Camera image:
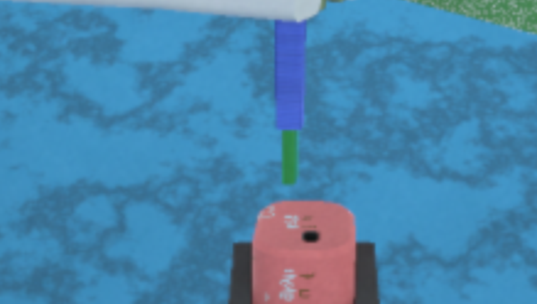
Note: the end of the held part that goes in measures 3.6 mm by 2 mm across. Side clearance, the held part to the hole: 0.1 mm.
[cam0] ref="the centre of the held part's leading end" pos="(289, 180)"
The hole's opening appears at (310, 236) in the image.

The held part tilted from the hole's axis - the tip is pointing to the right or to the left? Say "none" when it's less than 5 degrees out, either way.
none

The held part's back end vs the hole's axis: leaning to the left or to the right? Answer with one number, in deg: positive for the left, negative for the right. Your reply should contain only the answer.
0

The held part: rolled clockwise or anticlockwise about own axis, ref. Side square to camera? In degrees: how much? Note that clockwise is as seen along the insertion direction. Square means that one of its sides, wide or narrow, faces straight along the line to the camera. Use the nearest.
Can't tell exactly from this view: somewhere between 28 degrees clockwise and 18 degrees anticlockwise. A closer look or another angle would help.

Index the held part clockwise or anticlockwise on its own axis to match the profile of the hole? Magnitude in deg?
Unclear from this view: somewhere between 26 degrees clockwise and 20 degrees anticlockwise. I'd look again from closer, or from another side.
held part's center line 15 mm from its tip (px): (290, 81)
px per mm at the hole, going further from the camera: 2.8
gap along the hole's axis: 8 mm
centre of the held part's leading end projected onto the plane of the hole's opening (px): (289, 233)
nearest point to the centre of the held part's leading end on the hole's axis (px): (311, 183)
